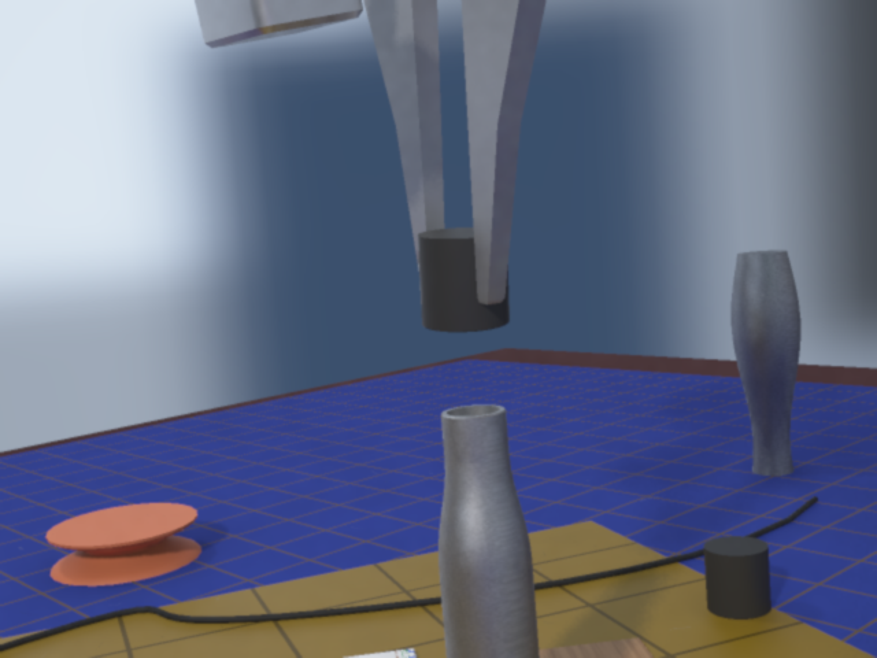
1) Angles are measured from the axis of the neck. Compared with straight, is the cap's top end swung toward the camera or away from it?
The top end is swung toward the camera.
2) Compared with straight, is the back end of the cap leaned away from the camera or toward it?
Toward the camera
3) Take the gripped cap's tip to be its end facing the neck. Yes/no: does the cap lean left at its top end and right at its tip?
no
